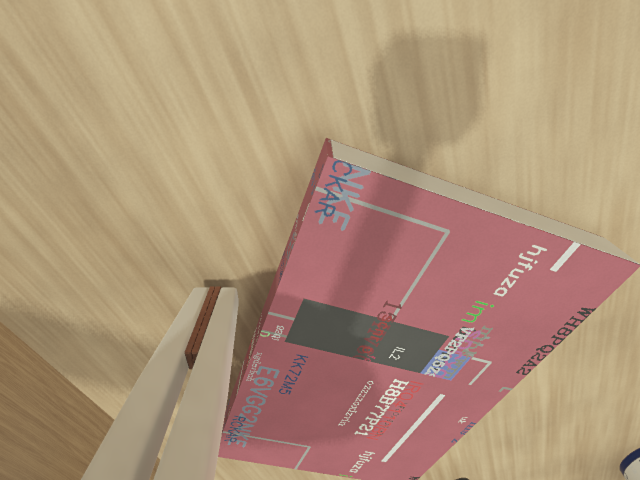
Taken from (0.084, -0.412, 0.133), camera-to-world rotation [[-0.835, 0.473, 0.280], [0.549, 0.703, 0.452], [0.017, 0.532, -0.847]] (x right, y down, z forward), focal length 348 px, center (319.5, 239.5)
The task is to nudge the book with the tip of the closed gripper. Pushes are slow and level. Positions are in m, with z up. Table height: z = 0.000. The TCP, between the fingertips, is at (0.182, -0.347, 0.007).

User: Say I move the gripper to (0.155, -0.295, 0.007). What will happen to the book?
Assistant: It slides along with almost no turn.

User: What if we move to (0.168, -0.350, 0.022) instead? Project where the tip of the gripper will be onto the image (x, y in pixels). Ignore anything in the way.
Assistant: (228, 298)
